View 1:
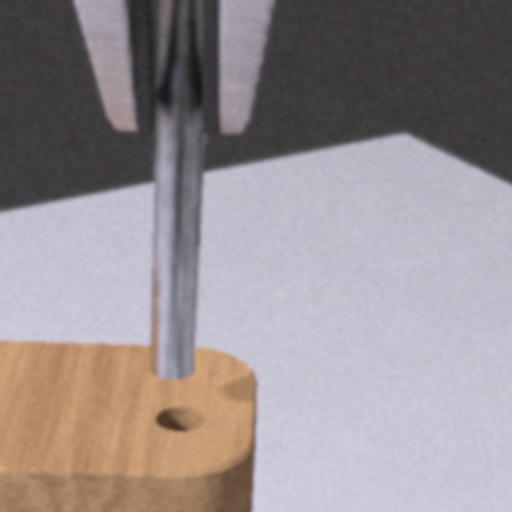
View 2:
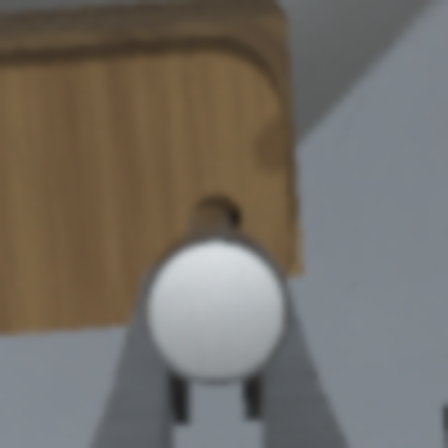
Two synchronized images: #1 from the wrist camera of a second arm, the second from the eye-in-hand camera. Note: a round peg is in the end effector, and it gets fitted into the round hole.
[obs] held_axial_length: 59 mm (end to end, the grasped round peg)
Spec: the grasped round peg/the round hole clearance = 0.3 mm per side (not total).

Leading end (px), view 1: [172, 370]
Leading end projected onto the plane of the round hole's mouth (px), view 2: [210, 220]
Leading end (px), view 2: [209, 228]
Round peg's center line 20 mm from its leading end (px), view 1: [179, 159]
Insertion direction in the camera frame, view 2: [0.00, -0.34, 0.94]

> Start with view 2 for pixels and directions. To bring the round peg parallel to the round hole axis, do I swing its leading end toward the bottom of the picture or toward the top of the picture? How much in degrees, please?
2.8° up
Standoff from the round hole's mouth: 5 mm
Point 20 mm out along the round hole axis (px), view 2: [215, 250]
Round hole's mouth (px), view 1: [179, 419]
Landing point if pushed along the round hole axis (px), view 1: [171, 419]
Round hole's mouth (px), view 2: [217, 218]

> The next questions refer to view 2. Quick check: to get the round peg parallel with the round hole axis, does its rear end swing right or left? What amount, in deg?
1.3° left
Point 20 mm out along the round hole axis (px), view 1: [181, 222]
